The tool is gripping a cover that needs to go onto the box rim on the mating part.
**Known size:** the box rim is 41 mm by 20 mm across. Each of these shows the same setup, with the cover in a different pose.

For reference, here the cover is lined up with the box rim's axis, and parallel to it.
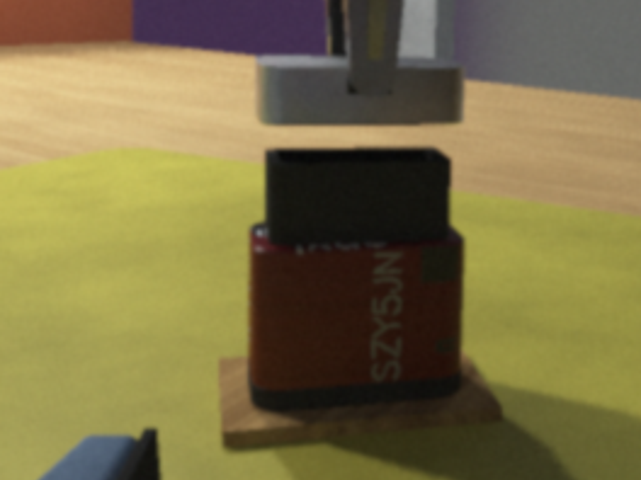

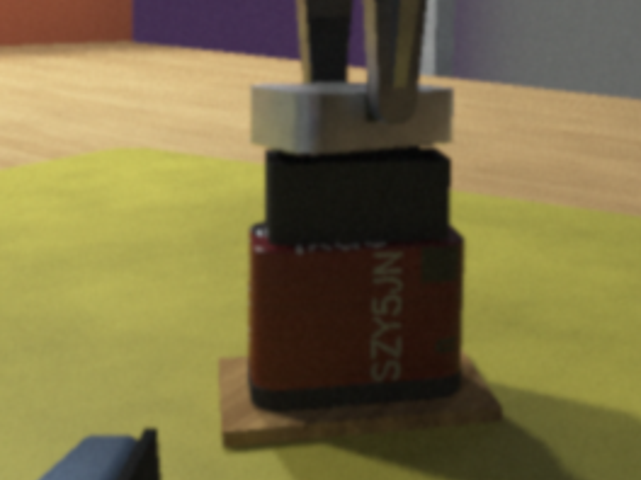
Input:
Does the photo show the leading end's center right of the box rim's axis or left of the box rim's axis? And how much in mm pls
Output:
left, 0.8 mm
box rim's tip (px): (357, 154)

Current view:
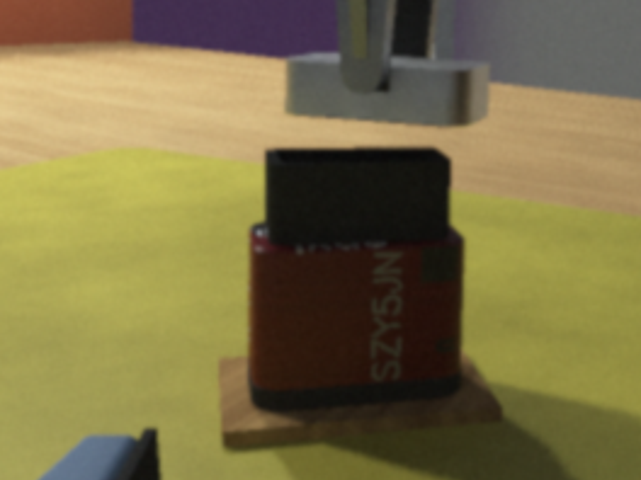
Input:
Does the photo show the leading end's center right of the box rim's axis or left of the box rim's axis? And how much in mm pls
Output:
right, 6.8 mm
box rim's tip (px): (357, 154)

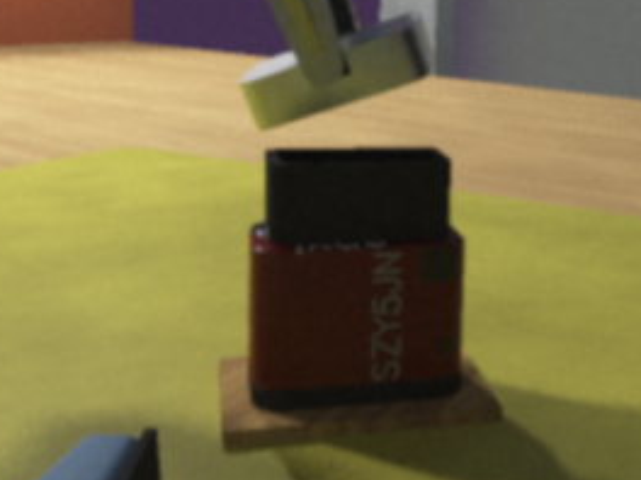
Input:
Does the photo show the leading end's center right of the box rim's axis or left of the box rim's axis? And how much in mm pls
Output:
left, 2.3 mm
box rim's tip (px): (357, 154)

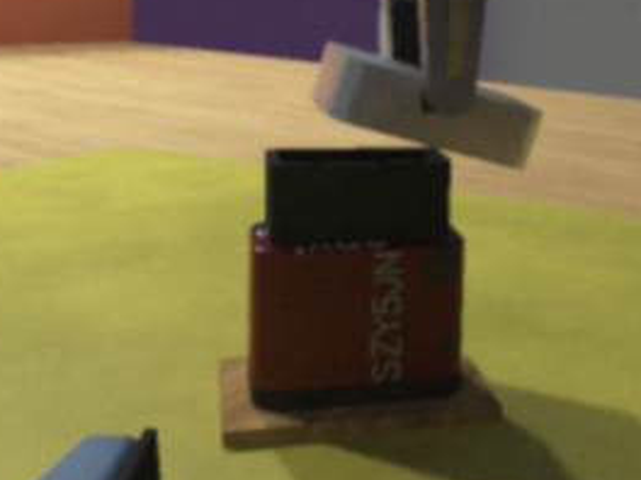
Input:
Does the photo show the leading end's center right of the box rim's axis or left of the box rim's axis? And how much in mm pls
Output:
right, 13.1 mm
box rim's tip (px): (357, 154)

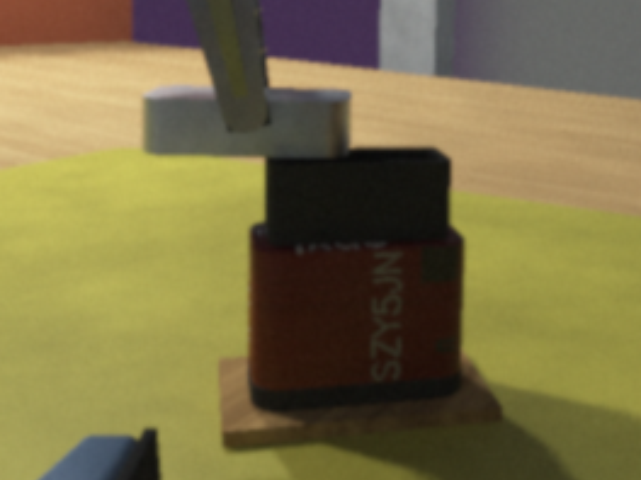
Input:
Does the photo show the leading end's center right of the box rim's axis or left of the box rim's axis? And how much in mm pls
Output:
left, 24.5 mm
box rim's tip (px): (357, 154)

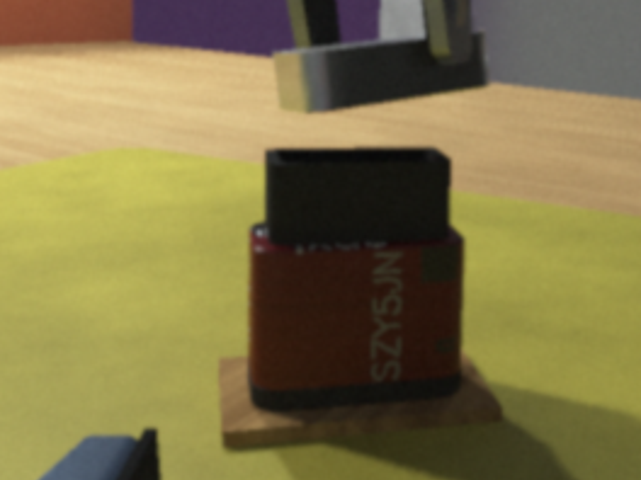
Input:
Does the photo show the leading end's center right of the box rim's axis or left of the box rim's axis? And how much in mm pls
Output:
right, 6.3 mm
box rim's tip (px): (357, 154)

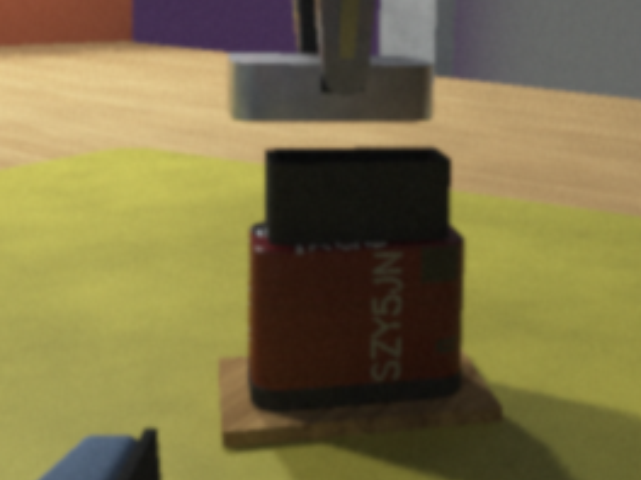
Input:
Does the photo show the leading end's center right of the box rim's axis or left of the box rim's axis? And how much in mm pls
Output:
left, 6.7 mm
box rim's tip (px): (357, 154)
